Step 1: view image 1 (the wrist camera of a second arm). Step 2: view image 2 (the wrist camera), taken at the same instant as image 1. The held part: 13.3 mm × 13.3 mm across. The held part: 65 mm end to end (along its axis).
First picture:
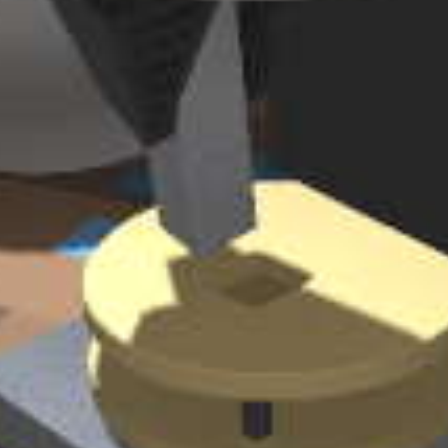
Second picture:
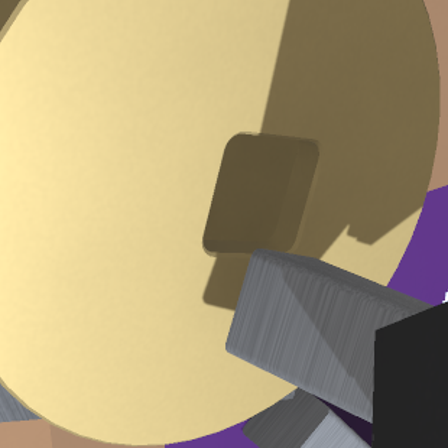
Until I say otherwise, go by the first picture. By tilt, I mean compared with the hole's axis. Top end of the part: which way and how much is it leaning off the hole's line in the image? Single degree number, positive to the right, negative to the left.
-3°

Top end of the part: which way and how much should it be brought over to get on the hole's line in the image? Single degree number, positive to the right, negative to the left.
3°

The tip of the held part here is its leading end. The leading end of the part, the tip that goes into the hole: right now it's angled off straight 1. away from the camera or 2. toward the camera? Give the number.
1

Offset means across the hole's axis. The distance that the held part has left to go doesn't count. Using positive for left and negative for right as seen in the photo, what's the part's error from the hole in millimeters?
+8 mm

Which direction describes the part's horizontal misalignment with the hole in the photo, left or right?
Left

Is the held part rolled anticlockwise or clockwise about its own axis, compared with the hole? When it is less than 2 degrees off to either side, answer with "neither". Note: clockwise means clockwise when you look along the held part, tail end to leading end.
Clockwise

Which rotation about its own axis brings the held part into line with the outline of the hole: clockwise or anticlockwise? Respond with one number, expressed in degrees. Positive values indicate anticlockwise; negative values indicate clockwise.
8

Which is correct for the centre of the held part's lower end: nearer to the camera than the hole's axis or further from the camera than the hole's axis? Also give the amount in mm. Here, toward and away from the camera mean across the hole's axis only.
8 mm further

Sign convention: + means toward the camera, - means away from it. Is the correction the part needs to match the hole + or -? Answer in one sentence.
The correction is +.
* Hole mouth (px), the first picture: [255, 277]
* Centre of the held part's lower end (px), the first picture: [207, 225]
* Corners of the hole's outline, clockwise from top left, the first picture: [194, 278], [256, 248], [316, 275], [254, 308]
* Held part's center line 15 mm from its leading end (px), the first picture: [199, 154]
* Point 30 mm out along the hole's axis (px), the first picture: [248, 117]
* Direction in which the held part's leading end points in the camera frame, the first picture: [0.09, 0.82, 0.56]
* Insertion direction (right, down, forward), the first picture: [0.05, 0.91, 0.41]
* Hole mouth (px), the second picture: [264, 198]
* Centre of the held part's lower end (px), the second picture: [273, 304]
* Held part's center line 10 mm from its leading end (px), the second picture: [333, 331]
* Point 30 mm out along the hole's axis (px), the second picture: [427, 297]
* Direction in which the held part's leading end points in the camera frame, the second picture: [-0.73, -0.39, 0.56]
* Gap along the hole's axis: 6 mm
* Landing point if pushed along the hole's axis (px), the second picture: [243, 283]
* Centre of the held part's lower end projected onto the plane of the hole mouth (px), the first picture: [209, 257]
